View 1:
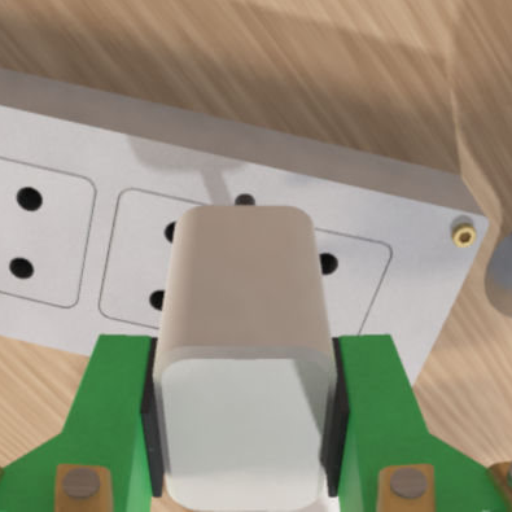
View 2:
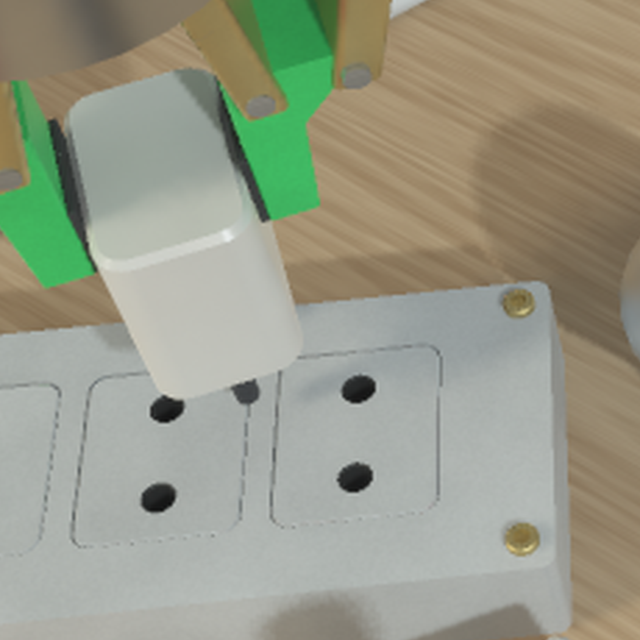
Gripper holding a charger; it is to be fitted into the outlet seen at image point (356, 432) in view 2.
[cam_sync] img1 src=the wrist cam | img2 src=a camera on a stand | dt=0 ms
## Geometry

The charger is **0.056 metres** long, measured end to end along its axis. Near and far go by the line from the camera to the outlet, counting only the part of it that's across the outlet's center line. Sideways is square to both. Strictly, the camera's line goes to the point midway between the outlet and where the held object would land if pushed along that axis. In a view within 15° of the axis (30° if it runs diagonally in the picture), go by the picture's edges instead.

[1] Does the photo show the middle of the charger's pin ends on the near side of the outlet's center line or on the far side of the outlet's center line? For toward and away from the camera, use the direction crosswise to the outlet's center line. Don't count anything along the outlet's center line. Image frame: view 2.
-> Far side

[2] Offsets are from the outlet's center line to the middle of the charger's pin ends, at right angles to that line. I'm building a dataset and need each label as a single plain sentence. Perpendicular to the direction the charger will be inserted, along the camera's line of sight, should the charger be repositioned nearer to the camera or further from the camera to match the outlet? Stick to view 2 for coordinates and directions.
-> It should be repositioned nearer to the camera.

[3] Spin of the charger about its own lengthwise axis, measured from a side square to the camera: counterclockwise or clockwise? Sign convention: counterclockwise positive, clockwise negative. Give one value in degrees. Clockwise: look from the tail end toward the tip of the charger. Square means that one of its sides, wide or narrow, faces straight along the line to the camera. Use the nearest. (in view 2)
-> -7.2

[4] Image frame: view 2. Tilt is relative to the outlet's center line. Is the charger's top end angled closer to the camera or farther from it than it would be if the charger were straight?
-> It's angled closer to the camera.

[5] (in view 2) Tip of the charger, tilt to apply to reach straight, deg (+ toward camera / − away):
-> 2.6°

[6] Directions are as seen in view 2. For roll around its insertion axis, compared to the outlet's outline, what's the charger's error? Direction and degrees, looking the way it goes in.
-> Counterclockwise 14.4°

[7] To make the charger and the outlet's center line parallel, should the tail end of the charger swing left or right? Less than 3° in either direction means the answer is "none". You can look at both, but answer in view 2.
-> none
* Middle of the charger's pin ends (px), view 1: (244, 239)
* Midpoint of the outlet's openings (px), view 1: (312, 297)
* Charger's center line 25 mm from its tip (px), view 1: (244, 314)
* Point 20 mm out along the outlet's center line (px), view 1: (321, 350)
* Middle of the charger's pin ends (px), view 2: (238, 353)
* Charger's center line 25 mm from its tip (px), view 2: (203, 274)
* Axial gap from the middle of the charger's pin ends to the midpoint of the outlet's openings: 6.5 mm
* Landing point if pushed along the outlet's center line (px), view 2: (246, 375)
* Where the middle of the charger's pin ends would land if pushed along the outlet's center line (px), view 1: (244, 224)

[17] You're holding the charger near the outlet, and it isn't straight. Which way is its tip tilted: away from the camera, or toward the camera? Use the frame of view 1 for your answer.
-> toward

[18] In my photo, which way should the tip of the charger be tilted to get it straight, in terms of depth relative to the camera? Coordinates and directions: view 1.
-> Away from the camera

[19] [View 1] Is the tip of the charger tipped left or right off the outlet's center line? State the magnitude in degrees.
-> 0.9° right

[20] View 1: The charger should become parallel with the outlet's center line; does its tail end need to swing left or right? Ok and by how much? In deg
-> 0.9° right
